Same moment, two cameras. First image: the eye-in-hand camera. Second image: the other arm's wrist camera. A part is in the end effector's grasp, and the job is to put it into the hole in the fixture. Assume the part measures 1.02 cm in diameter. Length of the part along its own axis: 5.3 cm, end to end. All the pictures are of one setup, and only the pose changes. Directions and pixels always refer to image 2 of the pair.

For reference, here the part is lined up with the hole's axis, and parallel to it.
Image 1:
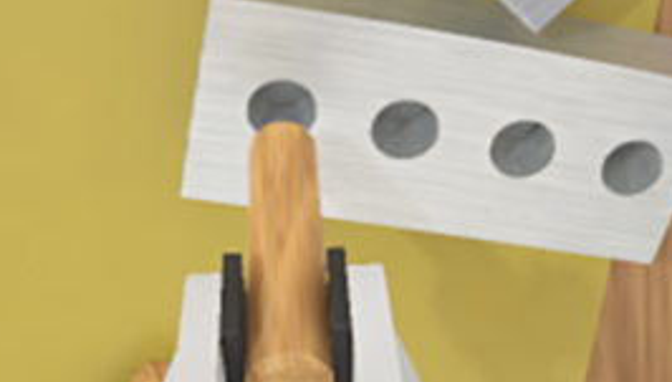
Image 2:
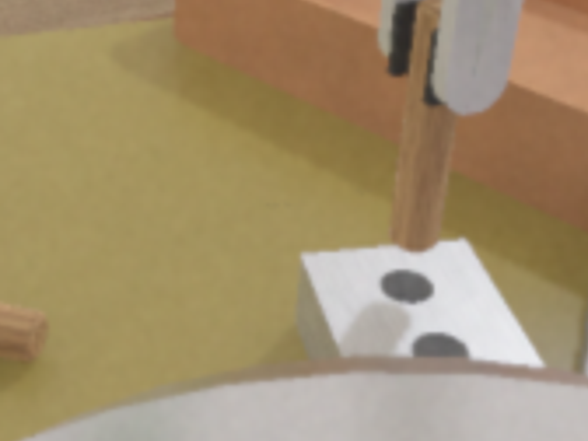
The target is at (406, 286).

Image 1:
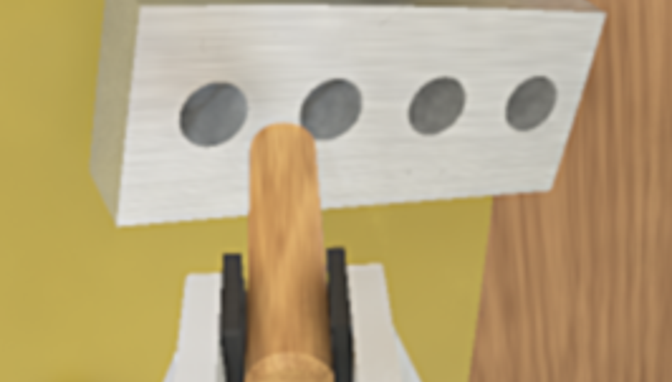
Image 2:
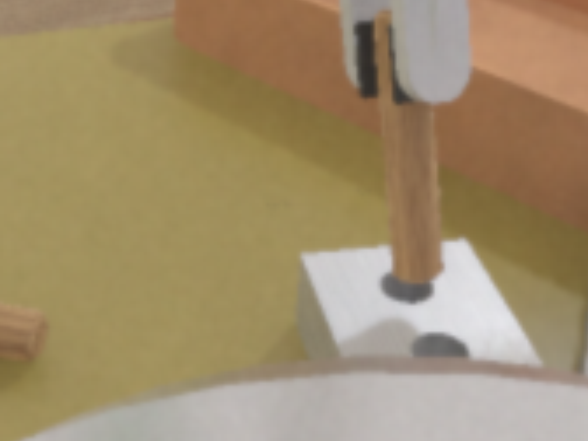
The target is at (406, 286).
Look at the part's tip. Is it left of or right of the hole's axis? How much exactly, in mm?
Right, 2 mm
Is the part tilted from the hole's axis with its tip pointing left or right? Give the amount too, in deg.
Right, 12 degrees
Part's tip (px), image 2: (418, 277)
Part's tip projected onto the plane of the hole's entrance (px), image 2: (413, 312)

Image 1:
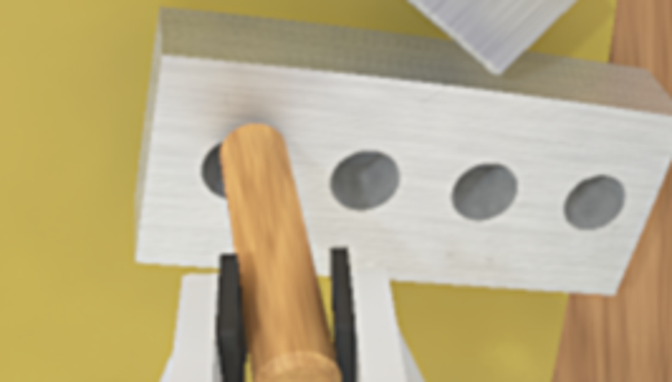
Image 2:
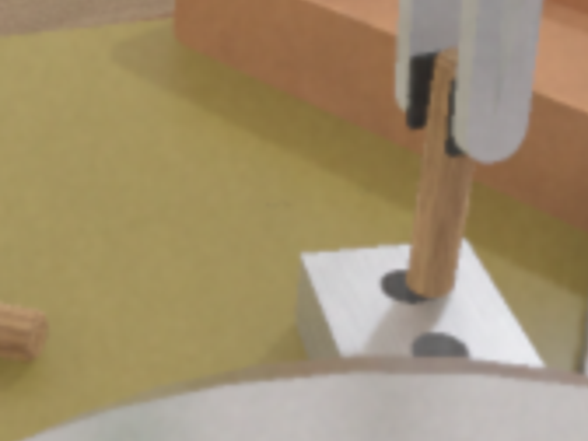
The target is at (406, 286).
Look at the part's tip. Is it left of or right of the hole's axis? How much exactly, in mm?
Right, 5 mm
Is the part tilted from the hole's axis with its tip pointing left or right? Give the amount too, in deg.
0 degrees
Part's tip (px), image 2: (429, 286)
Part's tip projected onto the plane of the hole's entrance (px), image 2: (429, 289)

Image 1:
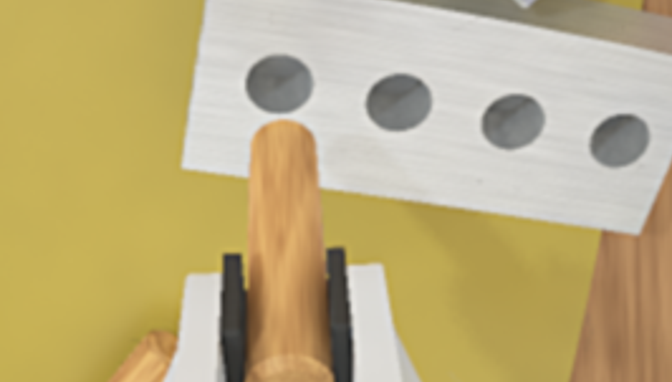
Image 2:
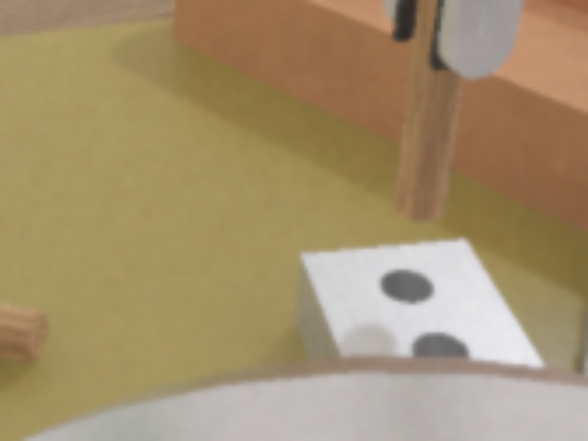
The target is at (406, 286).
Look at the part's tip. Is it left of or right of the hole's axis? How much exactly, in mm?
0 mm
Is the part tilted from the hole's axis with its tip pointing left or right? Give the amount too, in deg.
0 degrees
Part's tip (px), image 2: (418, 212)
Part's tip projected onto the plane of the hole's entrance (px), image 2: (407, 287)

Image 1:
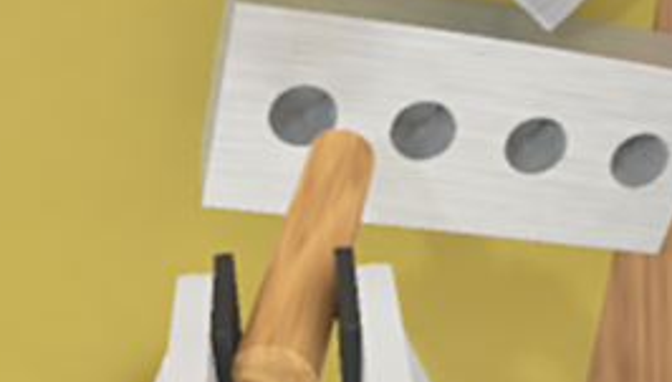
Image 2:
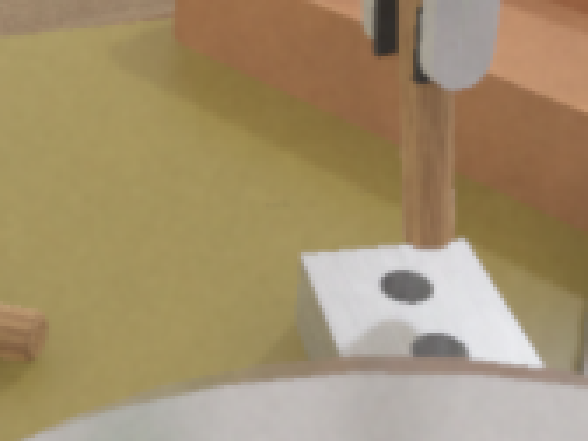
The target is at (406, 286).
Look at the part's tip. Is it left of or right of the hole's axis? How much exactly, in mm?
Right, 3 mm
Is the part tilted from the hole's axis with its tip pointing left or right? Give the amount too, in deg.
Right, 9 degrees
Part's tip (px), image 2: (429, 243)
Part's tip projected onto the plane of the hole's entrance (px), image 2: (421, 299)

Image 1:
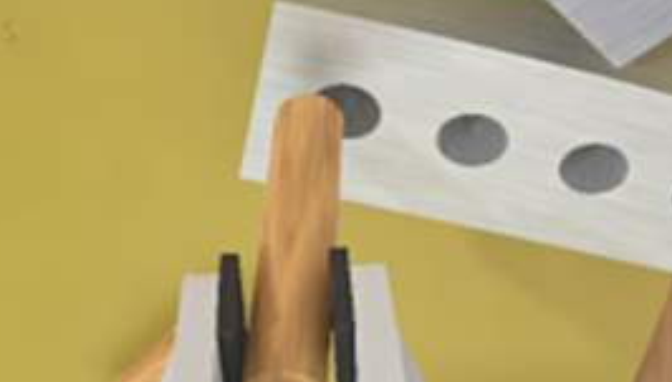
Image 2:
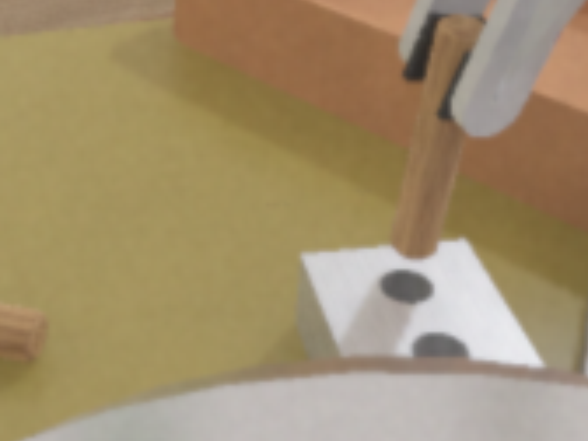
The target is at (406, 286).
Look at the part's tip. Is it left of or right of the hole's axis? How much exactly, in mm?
0 mm
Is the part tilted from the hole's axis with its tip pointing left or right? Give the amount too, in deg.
Left, 4 degrees
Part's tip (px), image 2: (412, 249)
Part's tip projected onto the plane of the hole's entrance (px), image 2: (409, 269)
